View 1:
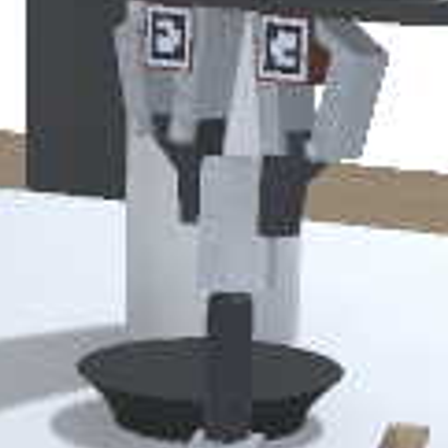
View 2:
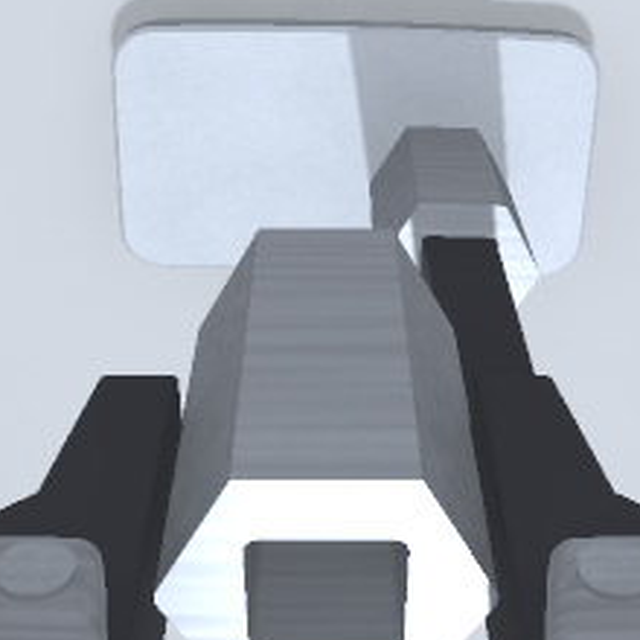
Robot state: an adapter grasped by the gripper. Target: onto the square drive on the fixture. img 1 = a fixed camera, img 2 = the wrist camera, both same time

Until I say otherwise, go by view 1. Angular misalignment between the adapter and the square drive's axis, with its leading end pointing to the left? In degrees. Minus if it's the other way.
1
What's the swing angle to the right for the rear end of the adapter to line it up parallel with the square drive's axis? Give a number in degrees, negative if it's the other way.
-1
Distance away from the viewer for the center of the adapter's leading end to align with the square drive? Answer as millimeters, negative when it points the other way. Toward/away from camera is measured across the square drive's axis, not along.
23.0
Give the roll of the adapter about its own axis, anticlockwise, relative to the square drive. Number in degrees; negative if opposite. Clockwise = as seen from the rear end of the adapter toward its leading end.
1
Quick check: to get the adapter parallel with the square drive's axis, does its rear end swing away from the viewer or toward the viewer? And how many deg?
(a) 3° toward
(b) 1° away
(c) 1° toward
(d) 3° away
a
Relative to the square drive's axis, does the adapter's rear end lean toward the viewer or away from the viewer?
away
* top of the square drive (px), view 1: (230, 292)
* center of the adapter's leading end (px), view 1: (235, 286)
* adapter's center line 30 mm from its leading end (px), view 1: (240, 172)
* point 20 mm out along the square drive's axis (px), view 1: (231, 219)
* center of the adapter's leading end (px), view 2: (326, 327)
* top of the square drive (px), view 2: (493, 447)
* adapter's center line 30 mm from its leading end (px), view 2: (326, 565)
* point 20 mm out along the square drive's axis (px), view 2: (518, 578)
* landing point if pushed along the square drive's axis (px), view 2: (327, 294)
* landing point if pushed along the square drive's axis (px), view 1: (234, 310)
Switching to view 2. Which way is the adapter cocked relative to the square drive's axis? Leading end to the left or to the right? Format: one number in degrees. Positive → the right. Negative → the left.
-1
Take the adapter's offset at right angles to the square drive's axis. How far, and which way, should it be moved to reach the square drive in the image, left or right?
14.0 mm right
